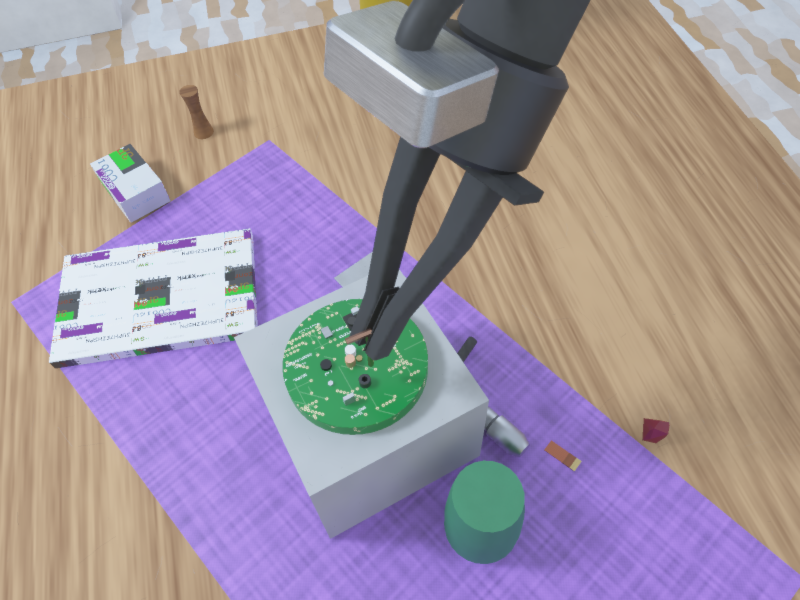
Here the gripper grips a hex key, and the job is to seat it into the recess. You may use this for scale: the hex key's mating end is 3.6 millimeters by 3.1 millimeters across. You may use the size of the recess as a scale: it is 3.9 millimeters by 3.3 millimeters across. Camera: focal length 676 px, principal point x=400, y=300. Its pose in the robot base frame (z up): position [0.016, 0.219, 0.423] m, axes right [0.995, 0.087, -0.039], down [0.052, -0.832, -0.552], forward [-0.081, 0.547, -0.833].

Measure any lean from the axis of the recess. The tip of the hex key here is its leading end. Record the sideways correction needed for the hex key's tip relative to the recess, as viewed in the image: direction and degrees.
Right, 2°

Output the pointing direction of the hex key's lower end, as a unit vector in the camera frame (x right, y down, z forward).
[0.01, 0.54, 0.84]

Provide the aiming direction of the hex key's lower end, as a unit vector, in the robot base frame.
[-0.03, 0.01, -1.00]

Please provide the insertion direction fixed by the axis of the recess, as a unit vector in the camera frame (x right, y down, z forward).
[0.04, 0.55, 0.83]

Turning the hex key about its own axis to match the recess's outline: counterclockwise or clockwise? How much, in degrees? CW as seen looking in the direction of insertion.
Unclear from this view: somewhere between 19° clockwise and 24° counterclockwise. A closer look or another angle would help.

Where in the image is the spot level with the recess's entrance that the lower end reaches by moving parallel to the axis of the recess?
x=372, y=374

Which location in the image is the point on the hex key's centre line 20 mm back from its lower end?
x=369, y=347

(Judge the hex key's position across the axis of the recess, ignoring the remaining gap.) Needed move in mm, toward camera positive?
2.1 mm

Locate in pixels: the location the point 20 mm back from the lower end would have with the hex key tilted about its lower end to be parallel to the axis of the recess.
x=368, y=347

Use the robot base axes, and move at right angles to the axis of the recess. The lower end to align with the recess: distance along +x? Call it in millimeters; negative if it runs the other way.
-4.4

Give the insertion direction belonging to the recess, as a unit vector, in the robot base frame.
[0.00, 0.00, -1.00]

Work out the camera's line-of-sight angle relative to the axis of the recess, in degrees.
27

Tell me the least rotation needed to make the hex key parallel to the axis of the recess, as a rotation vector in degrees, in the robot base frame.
[0, -2, 0]

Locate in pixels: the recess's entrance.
x=364, y=378

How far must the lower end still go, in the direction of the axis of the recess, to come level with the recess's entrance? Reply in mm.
12.0 mm

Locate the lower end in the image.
x=371, y=364

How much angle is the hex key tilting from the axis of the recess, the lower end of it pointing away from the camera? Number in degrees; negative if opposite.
1

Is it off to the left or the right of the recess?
right

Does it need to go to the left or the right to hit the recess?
left

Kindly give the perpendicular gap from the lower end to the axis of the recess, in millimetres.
5.5
